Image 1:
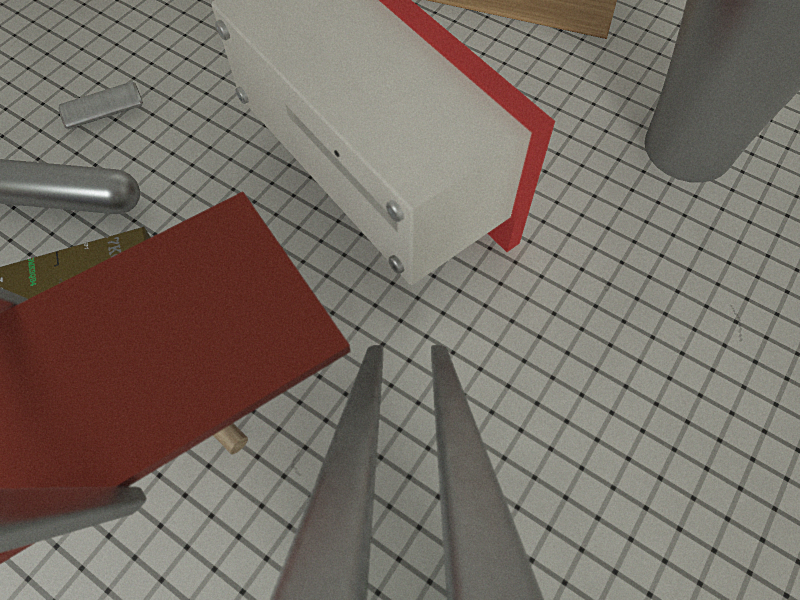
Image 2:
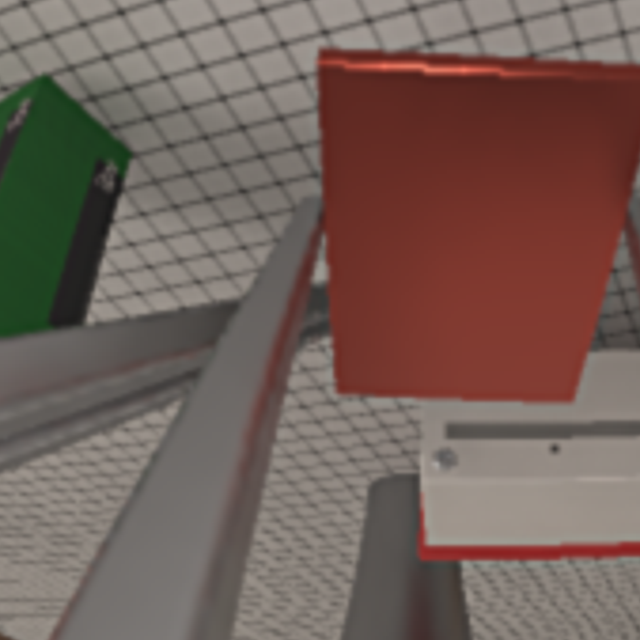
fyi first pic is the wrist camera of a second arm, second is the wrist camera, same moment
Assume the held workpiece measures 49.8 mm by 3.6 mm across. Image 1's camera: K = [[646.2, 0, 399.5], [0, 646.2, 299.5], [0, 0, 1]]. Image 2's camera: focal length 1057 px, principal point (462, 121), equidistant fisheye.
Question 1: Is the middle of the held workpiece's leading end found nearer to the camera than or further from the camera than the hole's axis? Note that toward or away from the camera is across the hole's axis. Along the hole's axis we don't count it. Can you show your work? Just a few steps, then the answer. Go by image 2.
Image 2: tip at (455, 393), hole at (553, 430)
Image 1: tip at (294, 267), hole at (339, 165)
Let g be the gap along the axis, d the offset away from image 2's camera, and s the offset to the right in image 2
s ≈ -22.2 mm
In image 2 it looks 5.3 mm out along the axis: 0.49 g + 0.87 d + 0.08 s = 5.3
In image 1 it looks 21.1 mm out along the axis: 0.95 g + 0.27 d + 0.17 s = 21.1
Solving: g = 28.4 mm, d = -7.9 mm
Answer: Nearer
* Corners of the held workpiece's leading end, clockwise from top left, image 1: (243, 191), (350, 344), (351, 351), (246, 199)
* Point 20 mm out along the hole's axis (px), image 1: (276, 203)
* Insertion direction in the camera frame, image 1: [0.79, -0.55, 0.28]
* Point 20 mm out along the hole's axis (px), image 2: (559, 386)
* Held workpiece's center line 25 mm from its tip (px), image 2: (462, 326)
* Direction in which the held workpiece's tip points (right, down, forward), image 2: [-0.06, 0.71, 0.70]
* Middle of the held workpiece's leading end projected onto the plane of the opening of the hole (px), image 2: (457, 455)
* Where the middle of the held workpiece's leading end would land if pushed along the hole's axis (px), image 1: (390, 205)
